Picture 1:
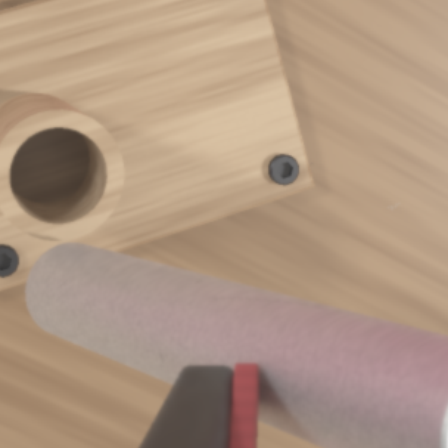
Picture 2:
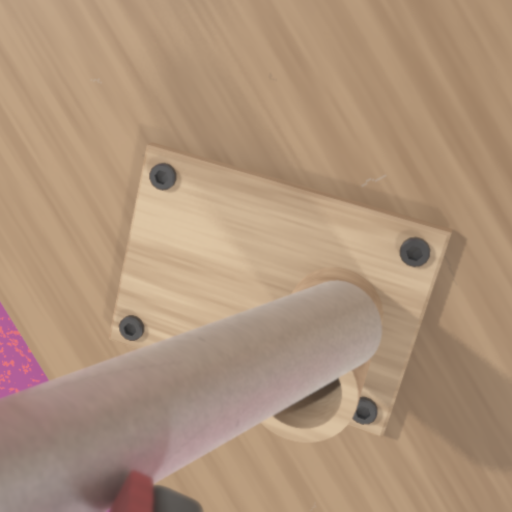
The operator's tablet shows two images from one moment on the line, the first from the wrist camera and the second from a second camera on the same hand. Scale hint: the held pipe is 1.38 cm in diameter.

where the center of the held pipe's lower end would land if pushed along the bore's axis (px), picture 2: [344, 313]
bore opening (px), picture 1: [58, 175]
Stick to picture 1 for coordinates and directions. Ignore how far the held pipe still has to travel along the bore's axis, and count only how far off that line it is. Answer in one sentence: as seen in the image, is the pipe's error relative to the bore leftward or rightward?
Its error is rightward.
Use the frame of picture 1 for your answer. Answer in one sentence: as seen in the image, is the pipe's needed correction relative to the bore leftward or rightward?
Its needed correction is leftward.
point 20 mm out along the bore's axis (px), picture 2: [271, 447]
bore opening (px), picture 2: [298, 389]
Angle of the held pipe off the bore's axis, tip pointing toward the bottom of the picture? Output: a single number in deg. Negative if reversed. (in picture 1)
3
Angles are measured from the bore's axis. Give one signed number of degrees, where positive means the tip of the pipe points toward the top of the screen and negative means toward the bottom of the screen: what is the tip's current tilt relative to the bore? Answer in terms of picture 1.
-3
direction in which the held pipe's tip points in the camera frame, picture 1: [-0.56, -0.05, 0.83]
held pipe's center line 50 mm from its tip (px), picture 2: [133, 419]
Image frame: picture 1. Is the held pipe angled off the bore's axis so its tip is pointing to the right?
no
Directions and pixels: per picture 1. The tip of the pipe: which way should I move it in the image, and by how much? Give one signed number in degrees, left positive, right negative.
-18°
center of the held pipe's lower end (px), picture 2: [339, 324]
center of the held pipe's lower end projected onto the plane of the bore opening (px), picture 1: [65, 281]
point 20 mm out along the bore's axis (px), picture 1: [75, 195]
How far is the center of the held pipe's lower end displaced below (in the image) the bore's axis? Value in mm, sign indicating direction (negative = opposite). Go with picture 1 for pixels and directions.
16.0
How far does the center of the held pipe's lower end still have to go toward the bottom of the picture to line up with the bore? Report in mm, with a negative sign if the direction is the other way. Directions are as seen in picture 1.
-16.0
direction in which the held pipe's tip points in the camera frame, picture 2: [0.60, -0.12, 0.79]
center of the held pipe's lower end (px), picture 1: [69, 289]
